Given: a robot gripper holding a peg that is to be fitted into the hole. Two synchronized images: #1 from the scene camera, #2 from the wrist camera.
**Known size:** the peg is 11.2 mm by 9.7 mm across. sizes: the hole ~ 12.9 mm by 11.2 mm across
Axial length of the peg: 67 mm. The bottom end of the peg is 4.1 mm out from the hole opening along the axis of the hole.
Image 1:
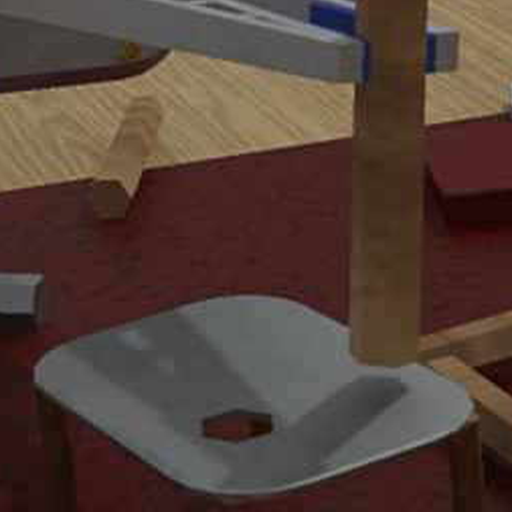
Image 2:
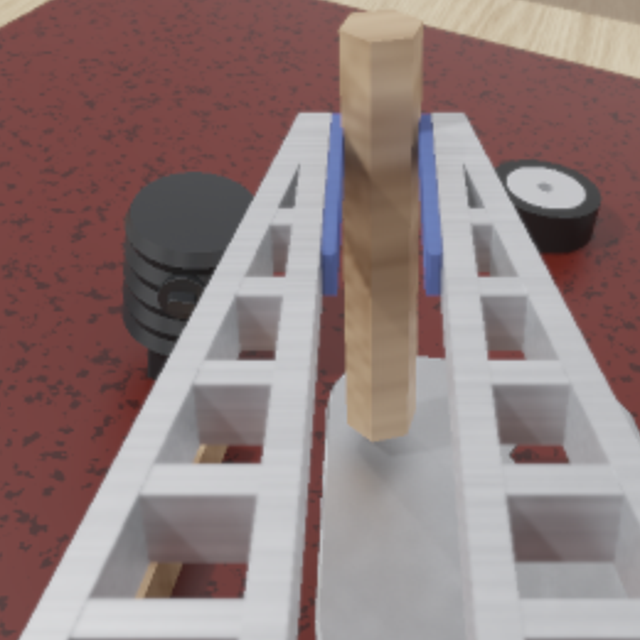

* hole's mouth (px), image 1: (236, 425)
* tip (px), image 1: (383, 357)
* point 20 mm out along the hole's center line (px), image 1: (224, 307)
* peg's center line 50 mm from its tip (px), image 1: (390, 52)
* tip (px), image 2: (381, 417)
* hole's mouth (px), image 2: (548, 459)
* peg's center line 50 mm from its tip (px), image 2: (381, 140)
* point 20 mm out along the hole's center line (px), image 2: (574, 361)
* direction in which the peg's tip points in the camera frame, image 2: [0.00, 0.87, 0.49]
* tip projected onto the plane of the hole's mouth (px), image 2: (378, 436)
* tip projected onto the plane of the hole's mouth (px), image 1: (385, 380)
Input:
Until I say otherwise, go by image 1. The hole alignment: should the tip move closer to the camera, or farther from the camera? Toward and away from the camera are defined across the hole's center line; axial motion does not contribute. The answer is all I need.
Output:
closer
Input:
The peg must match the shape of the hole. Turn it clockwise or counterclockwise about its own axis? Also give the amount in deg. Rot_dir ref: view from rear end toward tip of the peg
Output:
clockwise, 15.3°
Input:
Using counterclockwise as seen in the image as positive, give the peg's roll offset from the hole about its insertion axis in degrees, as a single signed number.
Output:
15.3
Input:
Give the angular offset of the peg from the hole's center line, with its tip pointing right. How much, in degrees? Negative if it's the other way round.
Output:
-6.0
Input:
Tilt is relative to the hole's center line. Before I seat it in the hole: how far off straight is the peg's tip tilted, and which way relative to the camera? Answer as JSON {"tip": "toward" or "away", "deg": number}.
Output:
{"tip": "toward", "deg": 4.8}
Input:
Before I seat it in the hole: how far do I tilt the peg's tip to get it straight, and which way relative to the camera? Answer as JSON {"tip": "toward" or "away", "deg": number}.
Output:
{"tip": "away", "deg": 4.8}
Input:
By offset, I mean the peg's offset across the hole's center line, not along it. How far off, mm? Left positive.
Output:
-24.0 mm
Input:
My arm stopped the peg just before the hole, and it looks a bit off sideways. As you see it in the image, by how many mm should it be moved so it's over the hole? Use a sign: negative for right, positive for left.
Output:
+24.0 mm
